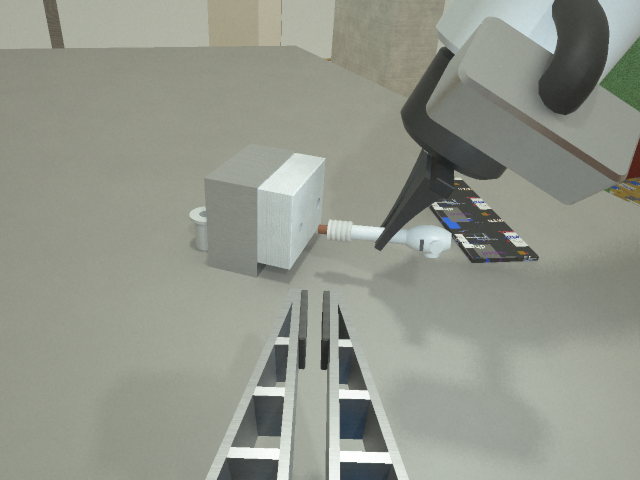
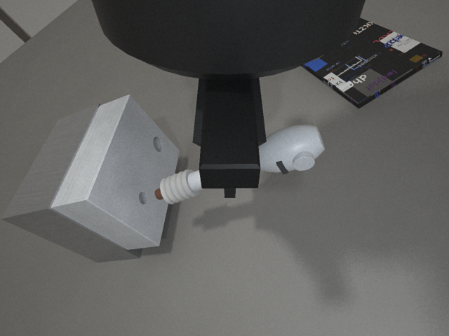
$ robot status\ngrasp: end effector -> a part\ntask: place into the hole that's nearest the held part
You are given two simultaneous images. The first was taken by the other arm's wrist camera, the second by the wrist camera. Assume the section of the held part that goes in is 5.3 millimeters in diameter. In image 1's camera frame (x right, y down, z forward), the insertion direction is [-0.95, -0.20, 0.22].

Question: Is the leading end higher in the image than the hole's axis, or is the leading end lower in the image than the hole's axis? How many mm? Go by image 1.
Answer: higher, 1.4 mm
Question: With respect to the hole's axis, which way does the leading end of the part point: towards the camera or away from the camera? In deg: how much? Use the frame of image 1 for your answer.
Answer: towards, 2°
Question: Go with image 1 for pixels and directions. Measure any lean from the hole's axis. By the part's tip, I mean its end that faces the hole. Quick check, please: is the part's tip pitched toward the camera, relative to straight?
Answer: Yes
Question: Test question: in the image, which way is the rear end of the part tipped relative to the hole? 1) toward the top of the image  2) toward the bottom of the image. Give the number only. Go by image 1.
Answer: 1
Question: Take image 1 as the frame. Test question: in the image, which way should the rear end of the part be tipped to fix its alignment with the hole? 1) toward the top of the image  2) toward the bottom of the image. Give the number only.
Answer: 2
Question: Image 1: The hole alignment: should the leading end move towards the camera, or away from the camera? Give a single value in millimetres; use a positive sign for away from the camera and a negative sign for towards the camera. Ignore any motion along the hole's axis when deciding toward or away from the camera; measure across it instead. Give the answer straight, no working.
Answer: +2.8
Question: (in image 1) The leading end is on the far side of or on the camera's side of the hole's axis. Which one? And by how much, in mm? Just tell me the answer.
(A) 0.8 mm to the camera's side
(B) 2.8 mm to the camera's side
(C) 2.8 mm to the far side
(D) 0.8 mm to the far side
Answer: B
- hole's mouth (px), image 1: (300, 227)
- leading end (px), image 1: (318, 229)
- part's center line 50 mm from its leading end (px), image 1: (408, 237)
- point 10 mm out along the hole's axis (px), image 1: (317, 231)
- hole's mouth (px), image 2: (143, 198)
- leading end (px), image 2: (158, 194)
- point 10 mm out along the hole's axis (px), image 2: (160, 194)
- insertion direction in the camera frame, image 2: [-0.90, 0.20, 0.39]
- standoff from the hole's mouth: 11.2 mm
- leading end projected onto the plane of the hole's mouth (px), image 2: (138, 198)
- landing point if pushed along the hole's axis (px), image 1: (300, 225)
